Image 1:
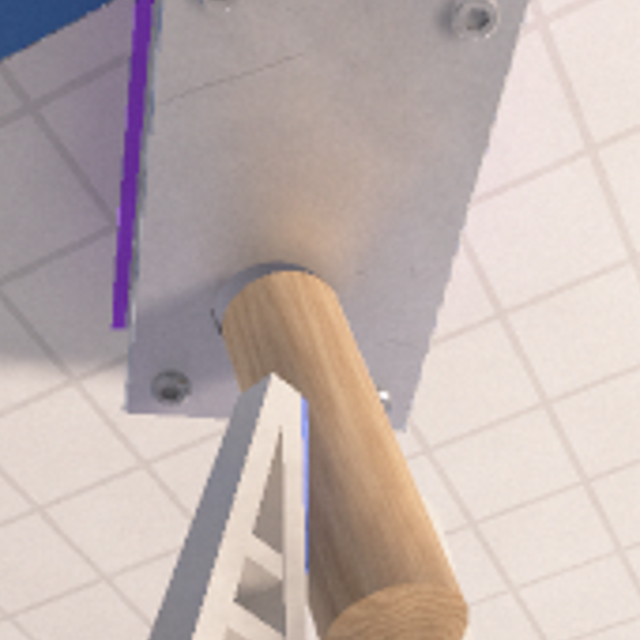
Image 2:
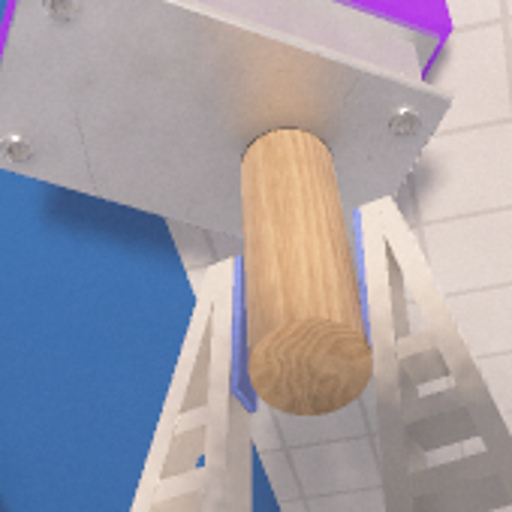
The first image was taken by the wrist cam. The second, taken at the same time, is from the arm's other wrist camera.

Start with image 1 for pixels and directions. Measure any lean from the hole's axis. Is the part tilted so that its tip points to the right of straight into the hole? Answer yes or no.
no
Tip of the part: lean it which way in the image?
Right
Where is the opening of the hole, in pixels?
[273, 311]
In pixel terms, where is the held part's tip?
[281, 321]
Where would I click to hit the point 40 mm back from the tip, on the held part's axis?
[373, 572]
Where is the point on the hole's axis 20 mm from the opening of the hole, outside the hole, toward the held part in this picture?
[284, 427]
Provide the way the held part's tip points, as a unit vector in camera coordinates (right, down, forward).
[-0.23, -0.69, 0.69]
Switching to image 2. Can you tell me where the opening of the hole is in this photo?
[287, 166]
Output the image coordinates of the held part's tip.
[287, 171]
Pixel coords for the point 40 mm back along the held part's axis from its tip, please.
[305, 327]
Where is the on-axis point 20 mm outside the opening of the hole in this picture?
[291, 253]
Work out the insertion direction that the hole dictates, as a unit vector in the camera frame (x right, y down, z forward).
[-0.01, -0.67, 0.74]
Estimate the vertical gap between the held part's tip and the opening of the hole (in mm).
2.2 mm
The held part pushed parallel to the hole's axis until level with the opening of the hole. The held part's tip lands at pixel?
[286, 162]
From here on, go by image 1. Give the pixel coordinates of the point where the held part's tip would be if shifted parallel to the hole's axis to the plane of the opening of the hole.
[279, 309]
